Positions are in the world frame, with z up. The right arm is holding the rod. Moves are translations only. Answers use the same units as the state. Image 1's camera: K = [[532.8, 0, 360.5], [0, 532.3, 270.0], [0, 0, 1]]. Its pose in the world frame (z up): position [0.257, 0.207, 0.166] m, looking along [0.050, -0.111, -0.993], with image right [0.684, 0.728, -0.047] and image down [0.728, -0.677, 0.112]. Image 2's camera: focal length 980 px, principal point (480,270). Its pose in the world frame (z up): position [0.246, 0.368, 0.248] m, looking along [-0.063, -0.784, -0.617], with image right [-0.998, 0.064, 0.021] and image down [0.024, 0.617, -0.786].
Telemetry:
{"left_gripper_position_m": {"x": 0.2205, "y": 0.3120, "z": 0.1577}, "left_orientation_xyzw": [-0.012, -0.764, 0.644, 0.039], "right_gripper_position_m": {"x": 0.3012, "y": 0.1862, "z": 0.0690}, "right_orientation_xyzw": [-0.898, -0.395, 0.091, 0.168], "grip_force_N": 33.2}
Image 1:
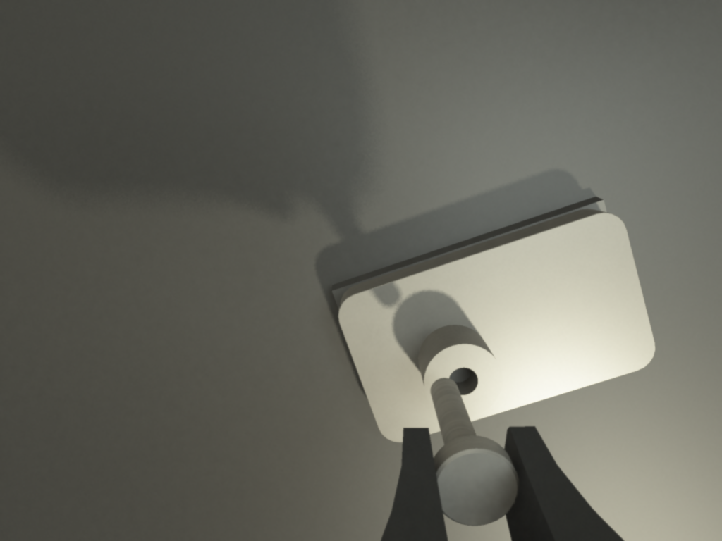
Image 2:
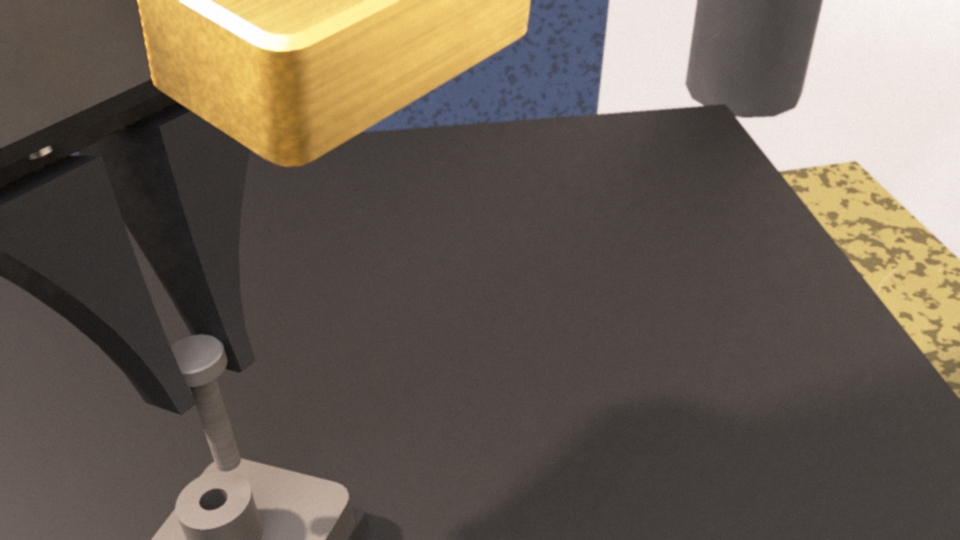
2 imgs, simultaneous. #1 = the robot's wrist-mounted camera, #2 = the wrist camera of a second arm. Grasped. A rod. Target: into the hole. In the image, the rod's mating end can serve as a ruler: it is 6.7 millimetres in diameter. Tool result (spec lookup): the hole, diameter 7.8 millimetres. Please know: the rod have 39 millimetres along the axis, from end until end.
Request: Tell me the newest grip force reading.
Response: 33.2 N
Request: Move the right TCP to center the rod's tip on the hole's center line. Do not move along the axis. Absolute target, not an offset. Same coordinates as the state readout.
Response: {"x": 0.3072, "y": 0.1895, "z": 0.0686}
